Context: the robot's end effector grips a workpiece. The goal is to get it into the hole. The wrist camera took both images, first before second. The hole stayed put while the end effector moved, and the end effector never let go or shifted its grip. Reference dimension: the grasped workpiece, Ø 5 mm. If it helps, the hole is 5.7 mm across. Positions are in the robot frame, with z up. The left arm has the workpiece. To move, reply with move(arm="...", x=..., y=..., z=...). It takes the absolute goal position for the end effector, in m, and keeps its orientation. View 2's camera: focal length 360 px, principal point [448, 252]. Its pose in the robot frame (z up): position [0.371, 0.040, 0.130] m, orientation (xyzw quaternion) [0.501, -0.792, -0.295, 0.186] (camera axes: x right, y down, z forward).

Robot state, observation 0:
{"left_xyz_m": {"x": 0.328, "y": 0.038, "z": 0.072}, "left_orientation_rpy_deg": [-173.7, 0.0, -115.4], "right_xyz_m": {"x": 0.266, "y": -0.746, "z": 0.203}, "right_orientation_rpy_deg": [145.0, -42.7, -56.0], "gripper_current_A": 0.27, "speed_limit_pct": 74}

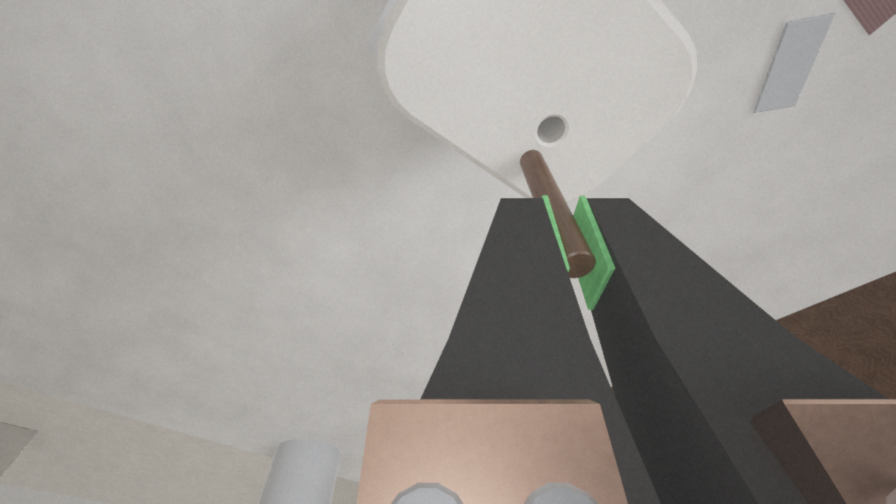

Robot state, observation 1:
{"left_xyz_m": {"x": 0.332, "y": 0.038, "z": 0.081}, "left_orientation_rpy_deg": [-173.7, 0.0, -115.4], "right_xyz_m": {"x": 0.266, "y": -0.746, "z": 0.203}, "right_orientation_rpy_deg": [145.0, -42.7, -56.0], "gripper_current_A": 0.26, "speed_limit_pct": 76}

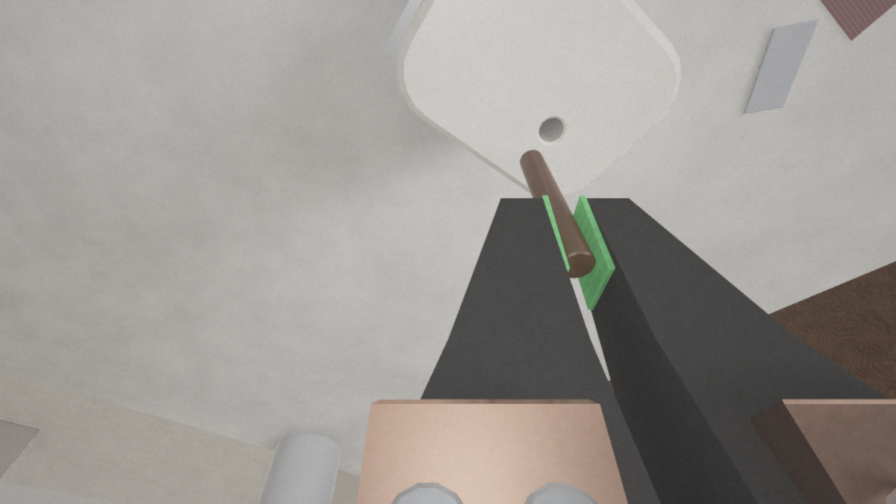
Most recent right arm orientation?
[145.0, -42.7, -56.0]
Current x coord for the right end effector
0.266 m
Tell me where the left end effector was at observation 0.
{"x": 0.328, "y": 0.038, "z": 0.072}
